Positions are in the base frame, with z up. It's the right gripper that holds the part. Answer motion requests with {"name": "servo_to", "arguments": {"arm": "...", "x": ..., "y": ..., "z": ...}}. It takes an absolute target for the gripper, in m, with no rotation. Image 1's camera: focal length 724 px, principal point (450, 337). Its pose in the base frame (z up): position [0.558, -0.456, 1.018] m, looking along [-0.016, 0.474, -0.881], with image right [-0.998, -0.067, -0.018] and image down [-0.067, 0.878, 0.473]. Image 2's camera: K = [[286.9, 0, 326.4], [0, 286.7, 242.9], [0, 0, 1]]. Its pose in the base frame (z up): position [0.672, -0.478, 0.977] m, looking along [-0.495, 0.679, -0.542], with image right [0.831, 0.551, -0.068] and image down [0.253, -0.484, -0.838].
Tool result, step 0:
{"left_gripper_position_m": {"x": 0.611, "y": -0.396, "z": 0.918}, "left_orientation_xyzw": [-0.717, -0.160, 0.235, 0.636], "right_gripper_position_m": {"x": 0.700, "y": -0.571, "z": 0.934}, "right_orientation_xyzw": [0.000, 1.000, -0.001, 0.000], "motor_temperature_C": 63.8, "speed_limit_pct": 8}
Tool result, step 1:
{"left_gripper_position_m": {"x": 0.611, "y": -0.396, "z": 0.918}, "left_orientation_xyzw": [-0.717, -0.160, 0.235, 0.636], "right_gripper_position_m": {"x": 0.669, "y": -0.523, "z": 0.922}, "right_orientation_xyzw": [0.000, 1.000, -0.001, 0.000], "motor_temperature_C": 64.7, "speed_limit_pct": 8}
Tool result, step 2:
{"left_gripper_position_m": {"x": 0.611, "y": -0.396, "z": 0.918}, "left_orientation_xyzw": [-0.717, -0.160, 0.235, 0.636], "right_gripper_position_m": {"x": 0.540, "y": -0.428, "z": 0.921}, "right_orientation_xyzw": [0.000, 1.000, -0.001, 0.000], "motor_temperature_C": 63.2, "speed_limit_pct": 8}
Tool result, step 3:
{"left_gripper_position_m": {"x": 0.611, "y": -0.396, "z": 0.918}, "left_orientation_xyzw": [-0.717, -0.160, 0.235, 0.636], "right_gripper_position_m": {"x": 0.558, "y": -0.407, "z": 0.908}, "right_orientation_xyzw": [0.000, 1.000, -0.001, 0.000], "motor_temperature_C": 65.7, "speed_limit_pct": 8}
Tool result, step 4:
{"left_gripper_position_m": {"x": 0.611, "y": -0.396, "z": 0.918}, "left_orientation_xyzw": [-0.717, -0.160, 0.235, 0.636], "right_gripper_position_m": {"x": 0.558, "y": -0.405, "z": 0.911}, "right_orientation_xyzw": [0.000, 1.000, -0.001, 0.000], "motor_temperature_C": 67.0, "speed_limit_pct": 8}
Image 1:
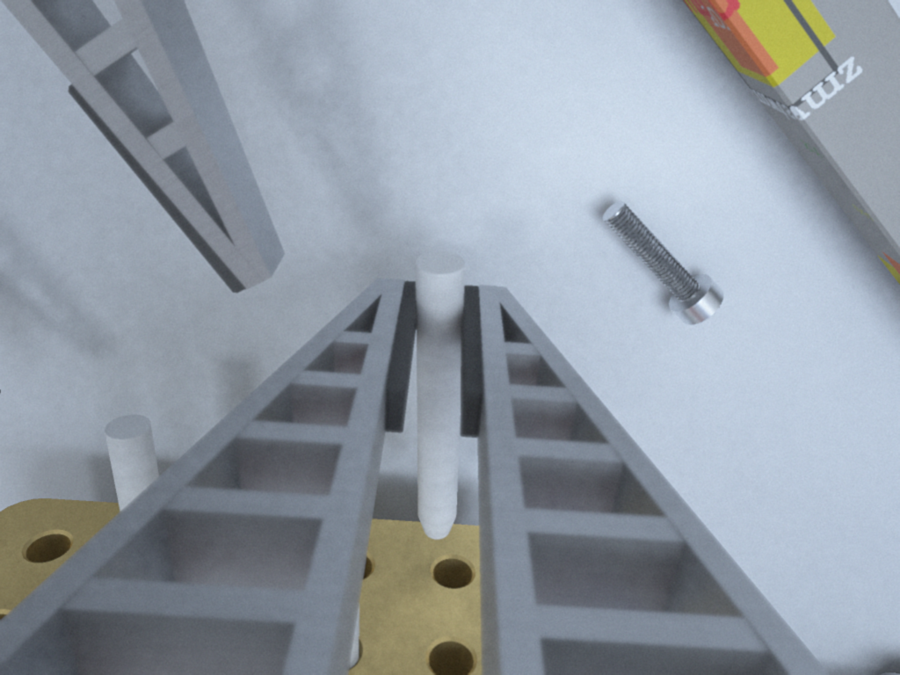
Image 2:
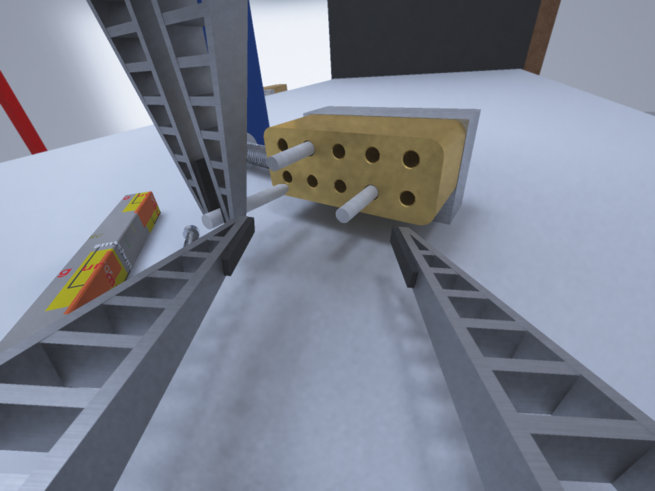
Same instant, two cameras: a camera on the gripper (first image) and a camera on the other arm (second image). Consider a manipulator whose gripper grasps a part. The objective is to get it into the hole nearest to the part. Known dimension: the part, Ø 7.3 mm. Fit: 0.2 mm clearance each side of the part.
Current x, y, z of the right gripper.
{"x": 0.558, "y": -0.405, "z": 0.911}

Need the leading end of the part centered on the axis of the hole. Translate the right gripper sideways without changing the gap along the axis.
{"name": "servo_to", "arguments": {"arm": "right", "x": 0.554, "y": -0.405, "z": 0.915}}

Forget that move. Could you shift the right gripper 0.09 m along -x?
{"name": "servo_to", "arguments": {"arm": "right", "x": 0.468, "y": -0.405, "z": 0.911}}
